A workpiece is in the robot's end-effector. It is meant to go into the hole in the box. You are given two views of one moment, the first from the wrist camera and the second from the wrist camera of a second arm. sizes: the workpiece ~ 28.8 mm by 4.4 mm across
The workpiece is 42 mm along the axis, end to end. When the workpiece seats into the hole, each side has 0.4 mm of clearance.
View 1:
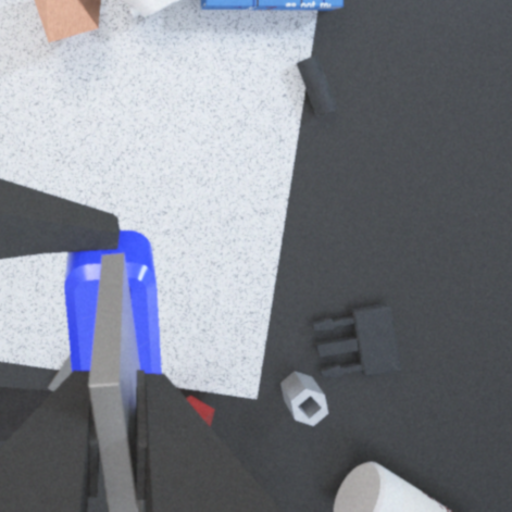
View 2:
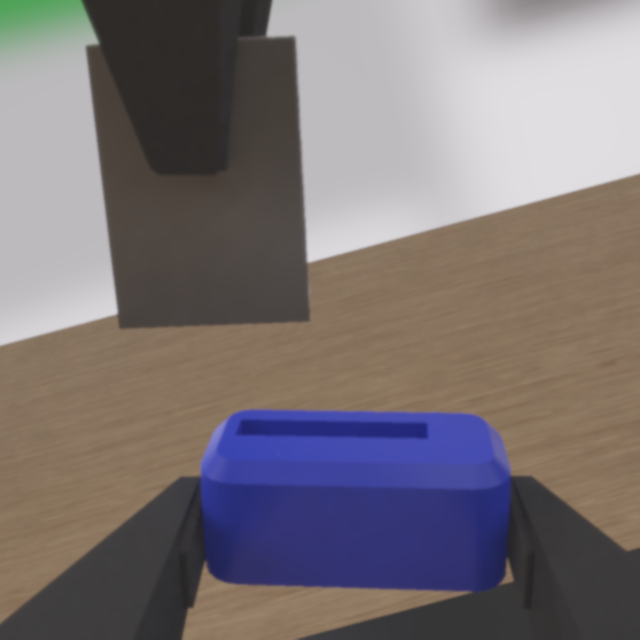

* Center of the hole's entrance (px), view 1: (122, 344)
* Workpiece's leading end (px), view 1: (122, 318)
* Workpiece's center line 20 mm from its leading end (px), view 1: (120, 379)
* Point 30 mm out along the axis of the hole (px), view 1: (126, 436)
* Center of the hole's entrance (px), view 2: (332, 428)
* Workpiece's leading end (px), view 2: (216, 320)
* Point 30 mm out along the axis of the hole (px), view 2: (330, 241)
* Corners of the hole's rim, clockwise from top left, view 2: (241, 419), (427, 422), (429, 438), (235, 435)
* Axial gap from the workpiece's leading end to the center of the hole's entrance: 17 mm
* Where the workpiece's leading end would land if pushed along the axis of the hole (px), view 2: (221, 425)
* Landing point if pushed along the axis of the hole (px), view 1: (120, 275)
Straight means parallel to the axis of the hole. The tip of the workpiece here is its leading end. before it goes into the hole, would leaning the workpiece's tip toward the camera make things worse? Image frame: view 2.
no
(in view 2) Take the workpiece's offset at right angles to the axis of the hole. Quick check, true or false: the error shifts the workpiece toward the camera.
False
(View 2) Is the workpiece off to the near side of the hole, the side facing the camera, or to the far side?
far
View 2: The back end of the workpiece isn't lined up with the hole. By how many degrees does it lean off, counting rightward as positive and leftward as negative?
-2°
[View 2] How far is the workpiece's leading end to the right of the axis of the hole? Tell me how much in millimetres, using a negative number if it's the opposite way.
-17
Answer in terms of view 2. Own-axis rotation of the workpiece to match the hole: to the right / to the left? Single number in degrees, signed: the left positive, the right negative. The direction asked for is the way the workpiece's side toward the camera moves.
4
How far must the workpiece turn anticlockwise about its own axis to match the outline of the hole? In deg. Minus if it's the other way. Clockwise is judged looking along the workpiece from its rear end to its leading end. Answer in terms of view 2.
-4
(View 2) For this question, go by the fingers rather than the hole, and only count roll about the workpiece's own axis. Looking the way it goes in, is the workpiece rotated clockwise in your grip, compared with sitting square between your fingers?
No
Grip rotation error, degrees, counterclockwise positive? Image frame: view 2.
+8°
